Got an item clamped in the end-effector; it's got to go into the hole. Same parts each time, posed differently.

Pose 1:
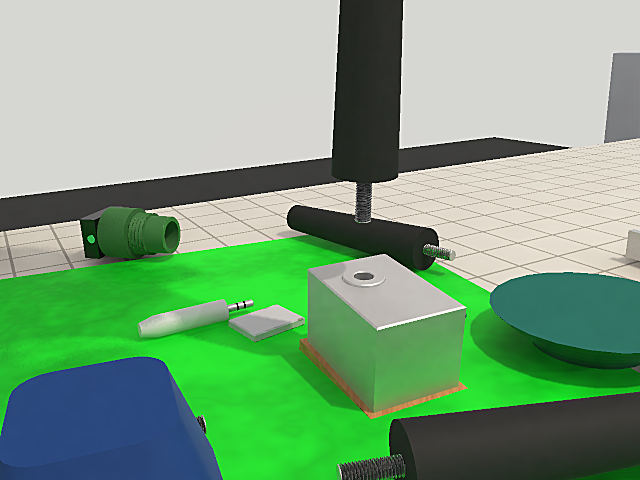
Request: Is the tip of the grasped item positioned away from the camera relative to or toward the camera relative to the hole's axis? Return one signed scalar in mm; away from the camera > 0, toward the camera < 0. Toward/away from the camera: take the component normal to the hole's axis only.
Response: +1.4
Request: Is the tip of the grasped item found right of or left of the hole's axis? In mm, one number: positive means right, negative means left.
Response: -1.0
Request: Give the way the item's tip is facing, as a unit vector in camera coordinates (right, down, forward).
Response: [-0.01, 0.93, 0.36]

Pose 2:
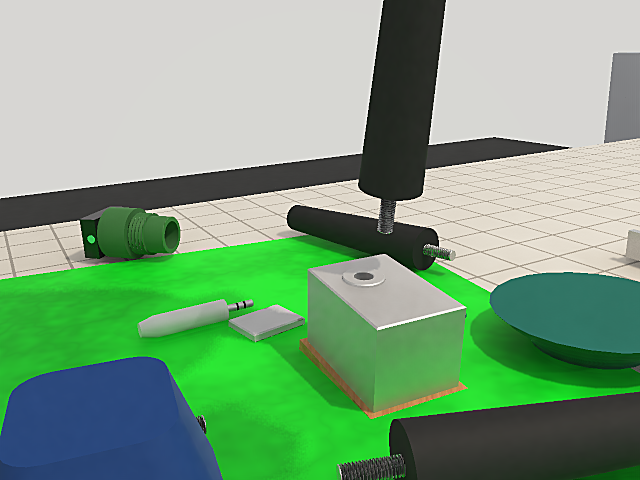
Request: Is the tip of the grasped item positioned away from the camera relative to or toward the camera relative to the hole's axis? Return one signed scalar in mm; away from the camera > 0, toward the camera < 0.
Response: +9.9
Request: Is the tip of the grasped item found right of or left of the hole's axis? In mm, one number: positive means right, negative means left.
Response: +7.2
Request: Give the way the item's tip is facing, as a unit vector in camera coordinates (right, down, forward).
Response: [-0.07, 0.89, 0.45]

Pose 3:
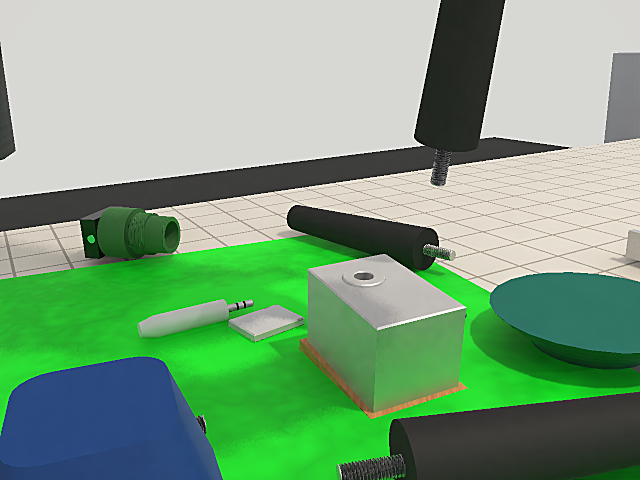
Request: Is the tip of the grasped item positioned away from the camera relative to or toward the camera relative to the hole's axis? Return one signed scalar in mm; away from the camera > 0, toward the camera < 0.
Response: +22.1
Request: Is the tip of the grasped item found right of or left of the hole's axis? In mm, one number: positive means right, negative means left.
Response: +25.6
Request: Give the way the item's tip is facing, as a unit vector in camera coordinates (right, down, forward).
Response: [-0.08, 0.87, 0.48]

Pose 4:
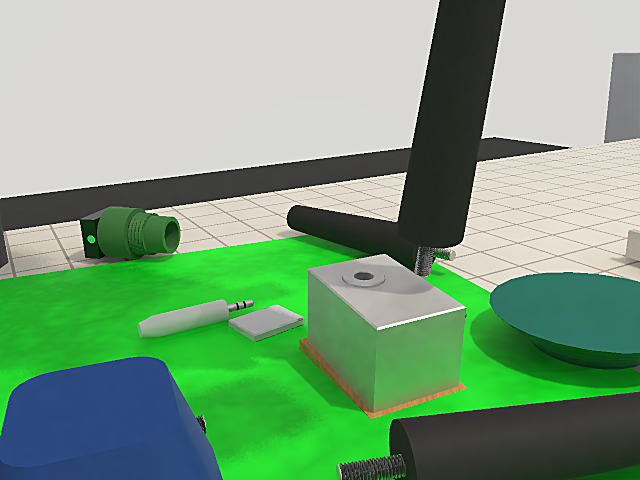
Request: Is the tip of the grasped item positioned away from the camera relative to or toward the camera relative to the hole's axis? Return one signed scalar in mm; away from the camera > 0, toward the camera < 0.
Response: -0.1
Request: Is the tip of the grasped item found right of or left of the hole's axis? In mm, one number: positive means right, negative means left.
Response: +21.3
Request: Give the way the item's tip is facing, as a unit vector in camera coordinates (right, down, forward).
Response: [-0.08, 0.87, 0.48]

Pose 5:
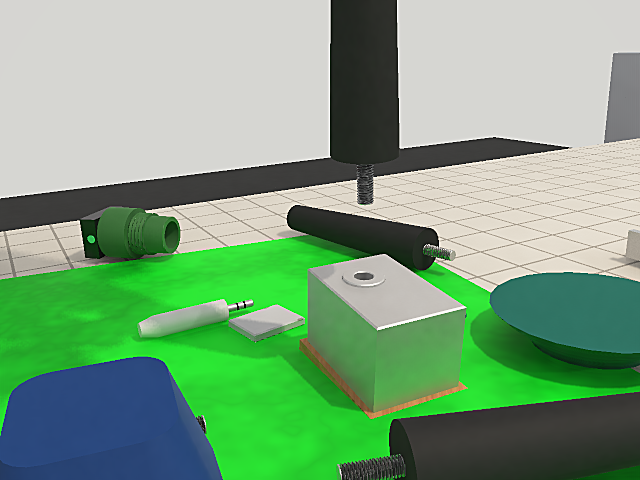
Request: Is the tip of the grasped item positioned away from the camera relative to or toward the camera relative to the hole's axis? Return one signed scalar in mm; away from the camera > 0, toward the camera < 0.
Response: -1.5
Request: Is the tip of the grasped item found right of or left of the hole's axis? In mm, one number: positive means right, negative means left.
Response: -0.3
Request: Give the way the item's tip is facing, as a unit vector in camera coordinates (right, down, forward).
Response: [0.04, 0.92, 0.39]

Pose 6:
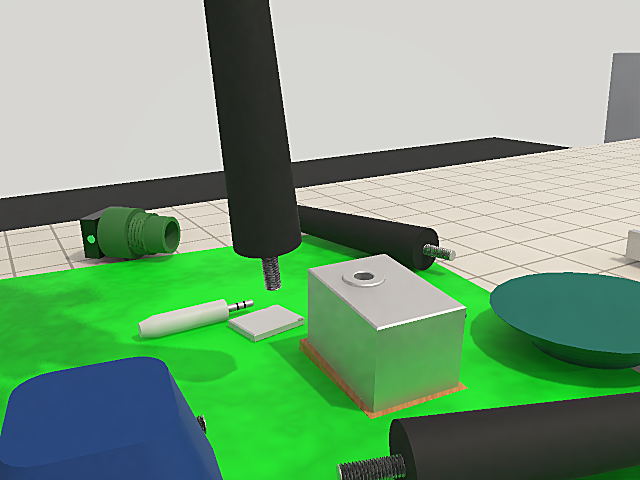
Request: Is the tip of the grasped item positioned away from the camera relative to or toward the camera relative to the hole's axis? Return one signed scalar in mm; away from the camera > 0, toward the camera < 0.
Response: -11.3
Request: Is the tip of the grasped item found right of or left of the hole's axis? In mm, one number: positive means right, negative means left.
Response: -32.8
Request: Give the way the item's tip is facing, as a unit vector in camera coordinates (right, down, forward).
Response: [0.08, 0.91, 0.41]

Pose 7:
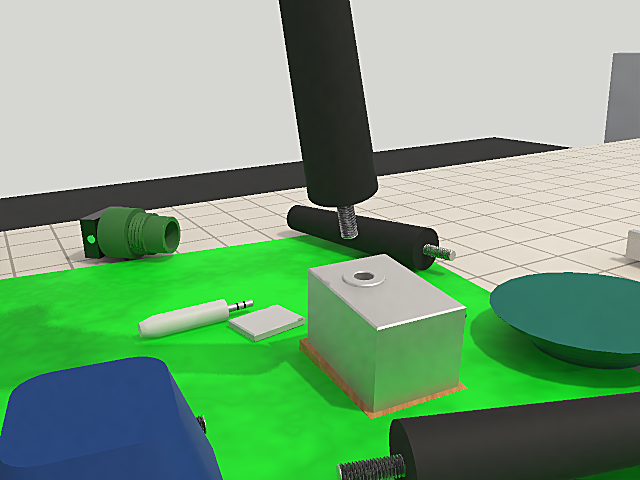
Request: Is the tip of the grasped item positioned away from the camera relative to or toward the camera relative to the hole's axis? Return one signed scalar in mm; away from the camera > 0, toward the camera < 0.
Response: -9.2
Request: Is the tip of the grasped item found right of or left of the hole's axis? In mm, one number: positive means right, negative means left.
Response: -5.5
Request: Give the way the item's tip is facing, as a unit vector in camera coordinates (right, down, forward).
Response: [0.15, 0.85, 0.50]

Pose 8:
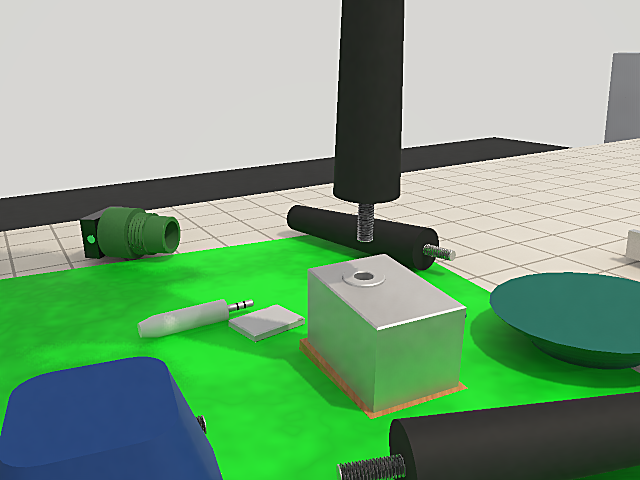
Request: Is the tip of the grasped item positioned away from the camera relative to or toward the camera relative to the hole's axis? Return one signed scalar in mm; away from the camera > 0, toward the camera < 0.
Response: 0.0
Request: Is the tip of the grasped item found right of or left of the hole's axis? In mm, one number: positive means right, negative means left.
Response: 0.0
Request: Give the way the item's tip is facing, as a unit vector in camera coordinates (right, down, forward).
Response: [-0.01, 0.93, 0.36]
